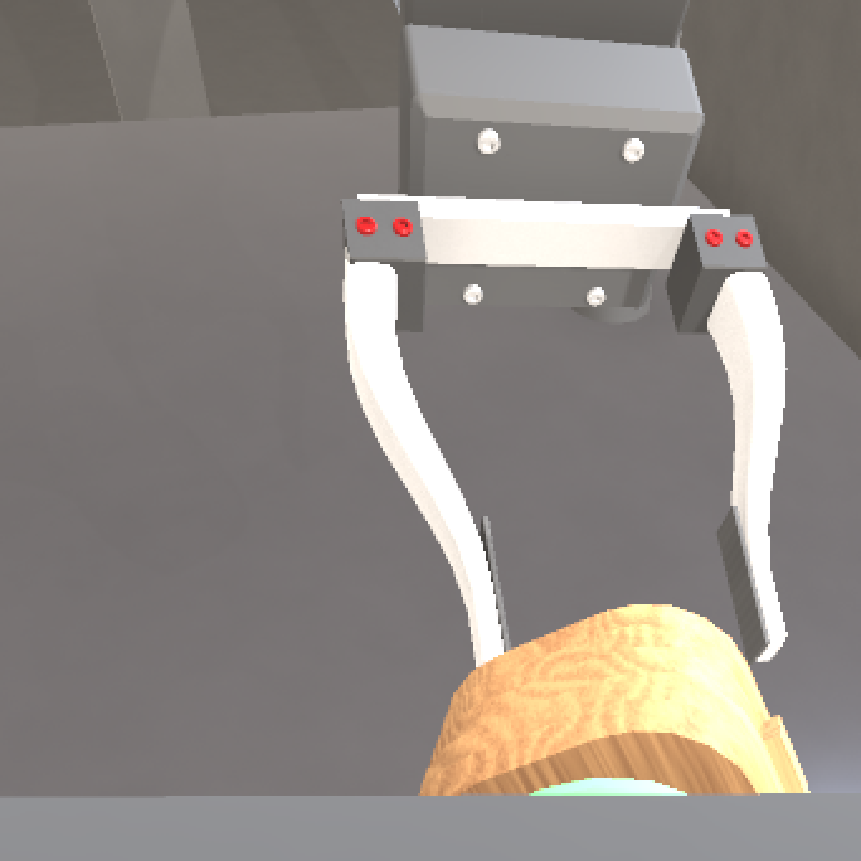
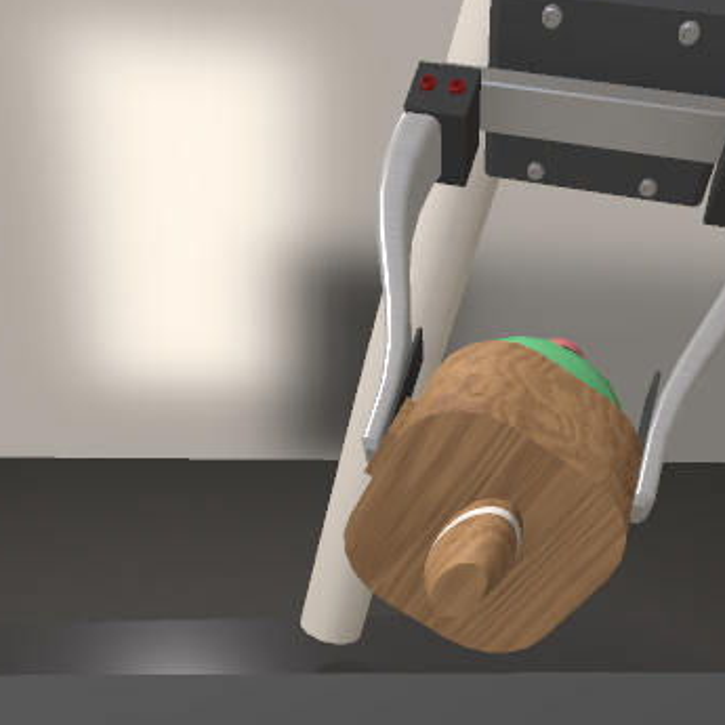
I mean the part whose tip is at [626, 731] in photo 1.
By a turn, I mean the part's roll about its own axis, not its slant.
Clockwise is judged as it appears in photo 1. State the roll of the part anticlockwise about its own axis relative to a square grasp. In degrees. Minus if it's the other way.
+24
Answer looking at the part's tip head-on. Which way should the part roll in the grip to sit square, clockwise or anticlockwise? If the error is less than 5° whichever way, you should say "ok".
anticlockwise
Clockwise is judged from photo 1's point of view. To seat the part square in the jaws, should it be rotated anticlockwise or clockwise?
clockwise
